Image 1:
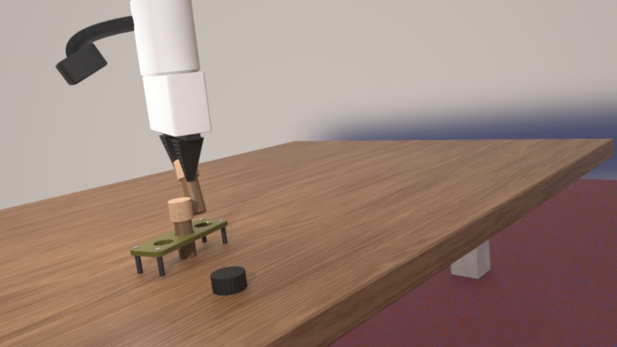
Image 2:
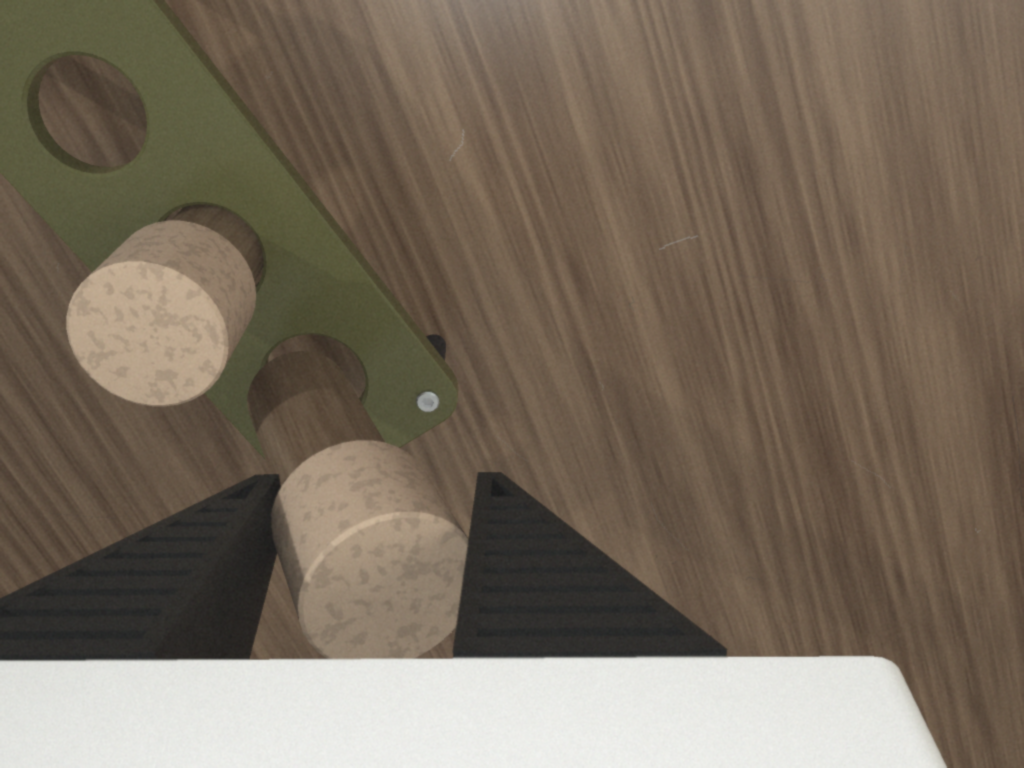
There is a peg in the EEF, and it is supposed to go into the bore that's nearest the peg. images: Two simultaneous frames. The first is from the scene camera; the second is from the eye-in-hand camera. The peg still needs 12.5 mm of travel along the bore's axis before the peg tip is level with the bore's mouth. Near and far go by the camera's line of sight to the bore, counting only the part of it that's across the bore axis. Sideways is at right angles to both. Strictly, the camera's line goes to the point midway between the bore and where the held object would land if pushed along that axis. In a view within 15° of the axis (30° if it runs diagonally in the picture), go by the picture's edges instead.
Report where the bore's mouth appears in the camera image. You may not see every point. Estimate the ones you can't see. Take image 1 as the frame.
[203, 224]
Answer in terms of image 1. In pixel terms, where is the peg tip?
[198, 213]
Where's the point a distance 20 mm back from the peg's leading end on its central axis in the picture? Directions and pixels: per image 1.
[193, 194]
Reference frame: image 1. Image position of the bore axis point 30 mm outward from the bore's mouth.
[199, 195]
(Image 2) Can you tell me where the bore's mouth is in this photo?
[313, 382]
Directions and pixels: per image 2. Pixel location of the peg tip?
[298, 397]
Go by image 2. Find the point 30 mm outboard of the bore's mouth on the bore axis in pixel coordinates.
[283, 471]
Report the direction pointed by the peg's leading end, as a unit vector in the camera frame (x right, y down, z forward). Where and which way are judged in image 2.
[-0.38, -0.40, 0.84]
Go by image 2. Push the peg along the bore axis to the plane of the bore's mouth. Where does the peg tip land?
[310, 365]
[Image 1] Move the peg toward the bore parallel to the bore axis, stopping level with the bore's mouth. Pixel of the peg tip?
[200, 225]
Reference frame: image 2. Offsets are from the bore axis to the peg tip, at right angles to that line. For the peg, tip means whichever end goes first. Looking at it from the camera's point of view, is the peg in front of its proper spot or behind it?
front
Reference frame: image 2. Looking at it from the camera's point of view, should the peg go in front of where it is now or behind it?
behind
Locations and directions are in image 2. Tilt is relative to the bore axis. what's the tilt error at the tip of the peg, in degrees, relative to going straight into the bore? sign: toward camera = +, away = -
-9°
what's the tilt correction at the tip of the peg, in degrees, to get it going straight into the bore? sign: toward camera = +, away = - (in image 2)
+9°
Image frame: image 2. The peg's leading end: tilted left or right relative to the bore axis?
Left
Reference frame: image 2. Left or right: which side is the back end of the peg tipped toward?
Right
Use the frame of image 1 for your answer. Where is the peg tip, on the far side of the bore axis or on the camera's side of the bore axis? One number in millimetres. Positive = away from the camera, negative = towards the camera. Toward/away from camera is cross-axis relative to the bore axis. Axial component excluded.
-1.1
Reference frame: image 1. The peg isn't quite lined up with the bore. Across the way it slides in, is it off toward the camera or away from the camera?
toward
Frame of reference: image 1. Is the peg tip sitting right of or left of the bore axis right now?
Left
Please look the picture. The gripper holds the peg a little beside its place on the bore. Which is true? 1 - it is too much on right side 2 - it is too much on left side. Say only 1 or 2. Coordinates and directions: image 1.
2
